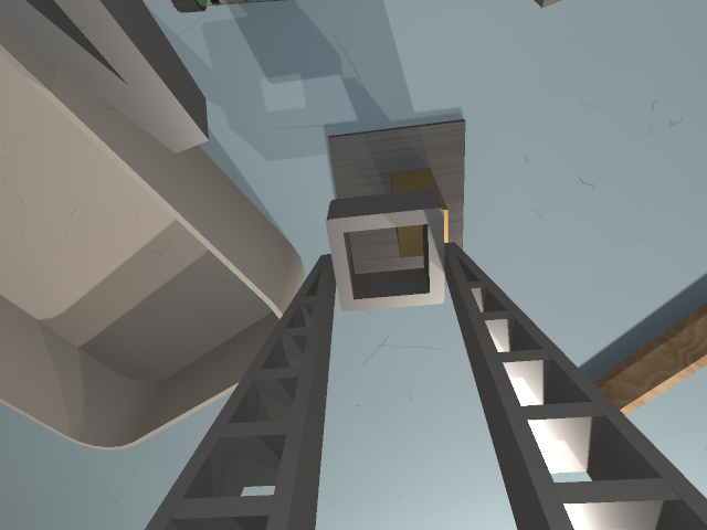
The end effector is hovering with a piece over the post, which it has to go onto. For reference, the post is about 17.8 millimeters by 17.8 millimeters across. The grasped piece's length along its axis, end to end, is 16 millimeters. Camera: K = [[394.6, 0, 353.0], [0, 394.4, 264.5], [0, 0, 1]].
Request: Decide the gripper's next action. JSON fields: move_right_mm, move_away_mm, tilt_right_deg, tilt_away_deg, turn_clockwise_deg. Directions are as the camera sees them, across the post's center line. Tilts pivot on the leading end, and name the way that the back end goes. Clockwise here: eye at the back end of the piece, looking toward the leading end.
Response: {"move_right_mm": 13.5, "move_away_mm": 0.5, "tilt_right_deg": 0, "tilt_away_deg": 0, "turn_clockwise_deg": 0}
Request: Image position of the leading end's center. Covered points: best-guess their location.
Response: (386, 240)
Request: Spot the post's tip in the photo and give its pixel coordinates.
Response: (423, 234)
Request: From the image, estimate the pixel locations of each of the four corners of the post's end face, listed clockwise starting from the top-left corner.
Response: (396, 214), (447, 209), (448, 253), (400, 257)
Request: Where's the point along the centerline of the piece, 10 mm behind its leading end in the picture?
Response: (387, 254)
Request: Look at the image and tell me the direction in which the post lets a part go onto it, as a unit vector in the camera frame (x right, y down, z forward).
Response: [0.03, -0.53, 0.85]
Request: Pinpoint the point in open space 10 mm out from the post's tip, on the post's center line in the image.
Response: (426, 248)
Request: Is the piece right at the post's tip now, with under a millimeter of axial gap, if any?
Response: yes
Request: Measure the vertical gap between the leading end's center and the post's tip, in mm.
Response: 0.3
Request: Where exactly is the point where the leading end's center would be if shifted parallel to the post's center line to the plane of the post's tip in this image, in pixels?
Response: (386, 240)
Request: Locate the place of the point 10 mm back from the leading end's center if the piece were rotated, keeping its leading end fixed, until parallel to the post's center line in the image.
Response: (387, 254)
